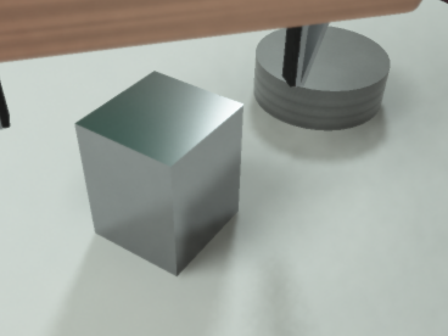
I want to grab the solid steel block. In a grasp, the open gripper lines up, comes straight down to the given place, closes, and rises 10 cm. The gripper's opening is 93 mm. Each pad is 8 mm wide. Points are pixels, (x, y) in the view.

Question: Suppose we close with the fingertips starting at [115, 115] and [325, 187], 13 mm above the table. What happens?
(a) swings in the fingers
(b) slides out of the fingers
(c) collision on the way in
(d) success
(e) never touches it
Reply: e
